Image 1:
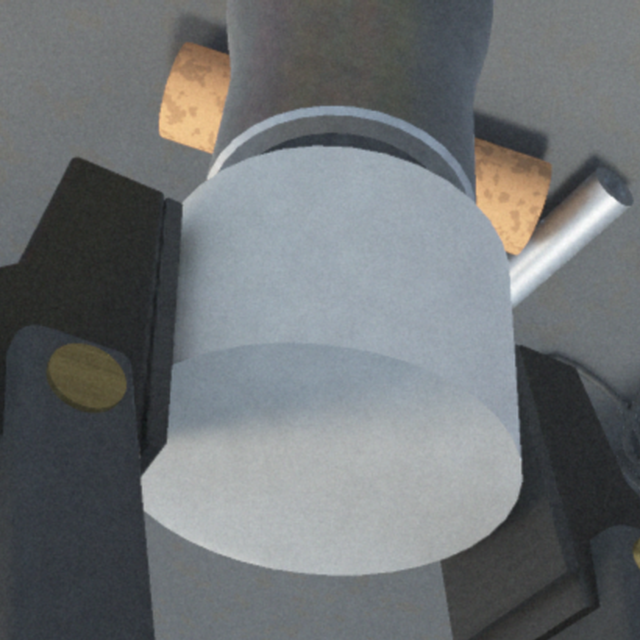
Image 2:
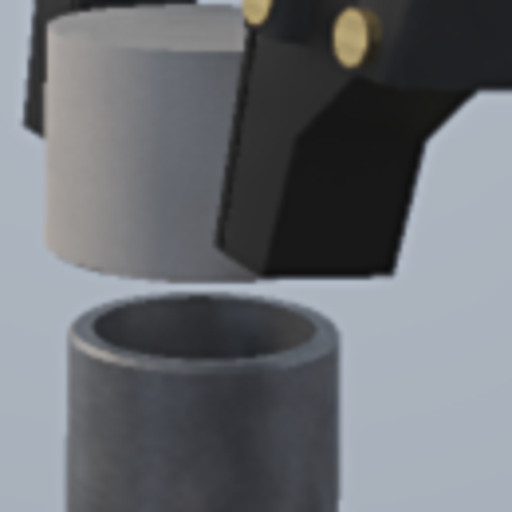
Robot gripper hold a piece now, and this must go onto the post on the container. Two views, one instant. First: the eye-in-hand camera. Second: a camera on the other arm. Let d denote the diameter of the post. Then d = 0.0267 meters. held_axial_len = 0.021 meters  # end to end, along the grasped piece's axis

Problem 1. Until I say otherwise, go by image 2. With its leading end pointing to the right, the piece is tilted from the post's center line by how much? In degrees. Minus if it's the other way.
0
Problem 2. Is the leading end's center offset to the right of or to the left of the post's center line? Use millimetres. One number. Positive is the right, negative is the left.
0.1
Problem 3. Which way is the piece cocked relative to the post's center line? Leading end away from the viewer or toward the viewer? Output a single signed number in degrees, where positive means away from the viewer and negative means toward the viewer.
0
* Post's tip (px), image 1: (338, 226)
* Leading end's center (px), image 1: (333, 286)
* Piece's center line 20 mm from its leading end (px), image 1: (314, 468)
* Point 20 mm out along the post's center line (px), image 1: (322, 386)
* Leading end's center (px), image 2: (206, 242)
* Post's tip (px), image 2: (204, 326)
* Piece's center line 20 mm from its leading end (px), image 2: (208, 35)
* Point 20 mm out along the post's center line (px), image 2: (207, 119)
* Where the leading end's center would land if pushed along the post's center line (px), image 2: (205, 326)
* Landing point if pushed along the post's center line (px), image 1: (339, 226)
